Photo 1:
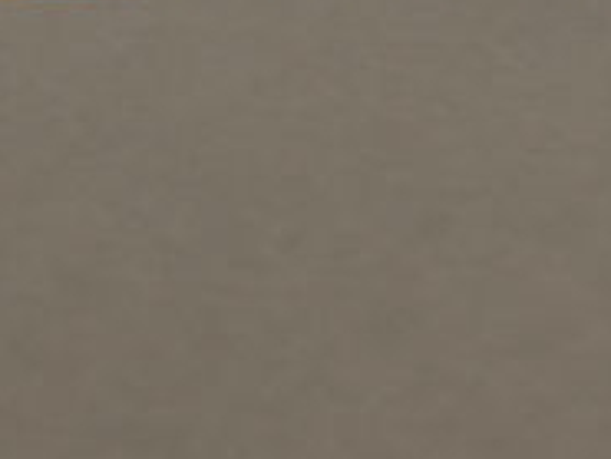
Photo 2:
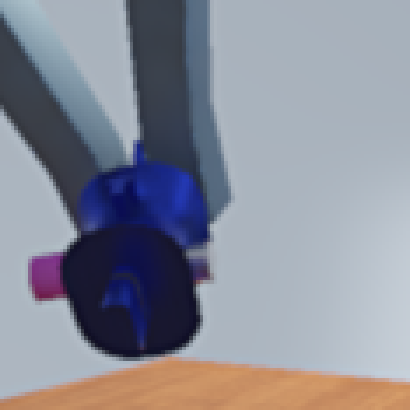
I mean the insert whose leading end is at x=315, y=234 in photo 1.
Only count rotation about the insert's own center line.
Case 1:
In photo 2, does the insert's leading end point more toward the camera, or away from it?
Toward
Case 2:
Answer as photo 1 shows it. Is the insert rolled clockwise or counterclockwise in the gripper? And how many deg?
Counterclockwise, 11°
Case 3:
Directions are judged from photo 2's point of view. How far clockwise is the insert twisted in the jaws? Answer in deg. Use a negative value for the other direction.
+11
